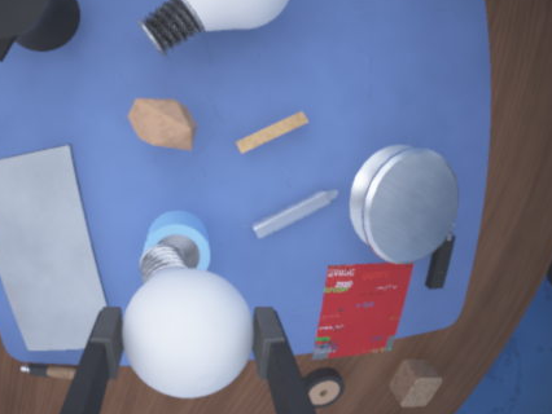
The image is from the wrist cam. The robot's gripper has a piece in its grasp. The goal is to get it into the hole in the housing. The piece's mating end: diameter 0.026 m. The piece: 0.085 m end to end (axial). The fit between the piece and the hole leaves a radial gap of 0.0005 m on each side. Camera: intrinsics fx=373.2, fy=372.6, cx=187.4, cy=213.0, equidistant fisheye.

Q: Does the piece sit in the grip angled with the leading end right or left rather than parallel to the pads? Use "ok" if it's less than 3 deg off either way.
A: Left

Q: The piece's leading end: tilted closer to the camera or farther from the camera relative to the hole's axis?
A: Closer

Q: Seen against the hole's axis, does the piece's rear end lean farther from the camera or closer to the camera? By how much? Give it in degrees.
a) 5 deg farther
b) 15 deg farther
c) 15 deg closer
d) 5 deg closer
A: a

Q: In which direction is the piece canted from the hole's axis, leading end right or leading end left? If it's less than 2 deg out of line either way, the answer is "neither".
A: Left
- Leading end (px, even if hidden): [162, 262]
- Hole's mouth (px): [176, 256]
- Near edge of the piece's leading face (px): [164, 243]
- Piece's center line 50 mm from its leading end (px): [183, 320]
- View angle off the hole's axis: 23 deg
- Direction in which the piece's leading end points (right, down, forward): [-0.24, -0.39, 0.89]
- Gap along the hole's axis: 11.0 mm
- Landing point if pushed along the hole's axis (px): [163, 255]
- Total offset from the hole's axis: 7.6 mm
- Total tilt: 16 deg
